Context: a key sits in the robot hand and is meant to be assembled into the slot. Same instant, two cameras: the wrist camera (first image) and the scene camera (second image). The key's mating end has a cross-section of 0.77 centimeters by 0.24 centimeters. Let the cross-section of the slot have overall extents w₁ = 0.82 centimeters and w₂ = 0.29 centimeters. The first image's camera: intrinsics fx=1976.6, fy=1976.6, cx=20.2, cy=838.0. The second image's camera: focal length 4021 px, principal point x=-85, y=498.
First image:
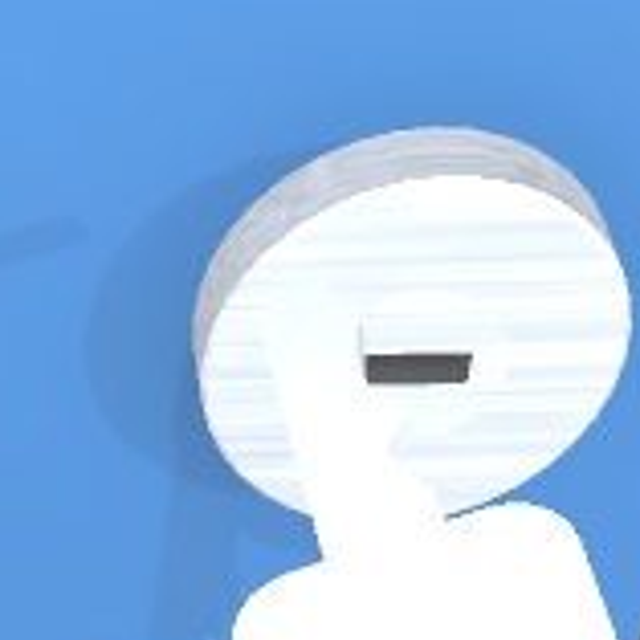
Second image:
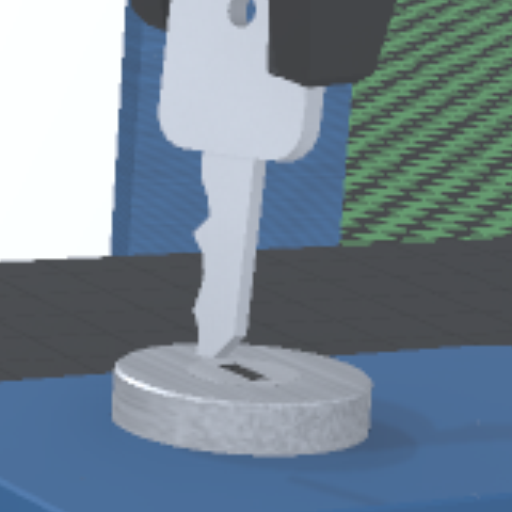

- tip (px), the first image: x=310, y=287
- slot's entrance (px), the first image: x=415, y=368
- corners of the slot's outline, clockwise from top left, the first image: x=362, y=354, x=473, y=351, x=466, y=383, x=357, y=386
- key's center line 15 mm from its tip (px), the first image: x=359, y=451
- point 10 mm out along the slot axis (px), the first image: x=439, y=459
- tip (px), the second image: x=210, y=356
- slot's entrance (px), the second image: x=243, y=372
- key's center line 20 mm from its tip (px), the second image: x=230, y=187
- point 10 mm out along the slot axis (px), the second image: x=249, y=291
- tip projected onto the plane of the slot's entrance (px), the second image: x=208, y=397
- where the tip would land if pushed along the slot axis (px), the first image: x=300, y=244

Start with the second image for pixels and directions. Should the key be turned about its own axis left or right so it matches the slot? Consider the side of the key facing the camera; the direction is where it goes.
left

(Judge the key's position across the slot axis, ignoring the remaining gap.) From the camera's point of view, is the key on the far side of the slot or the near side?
The near side

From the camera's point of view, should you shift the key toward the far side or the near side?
The far side

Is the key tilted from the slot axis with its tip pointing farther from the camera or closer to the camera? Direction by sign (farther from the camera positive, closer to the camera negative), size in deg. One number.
-7.5

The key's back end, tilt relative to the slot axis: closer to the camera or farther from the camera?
farther

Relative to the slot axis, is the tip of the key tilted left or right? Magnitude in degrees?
2.5° left

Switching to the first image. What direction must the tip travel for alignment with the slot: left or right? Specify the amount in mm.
5.6 mm right

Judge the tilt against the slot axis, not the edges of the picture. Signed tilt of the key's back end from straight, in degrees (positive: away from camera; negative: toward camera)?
+7.4°

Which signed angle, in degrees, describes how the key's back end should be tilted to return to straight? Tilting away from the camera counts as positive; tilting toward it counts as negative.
-7.4°
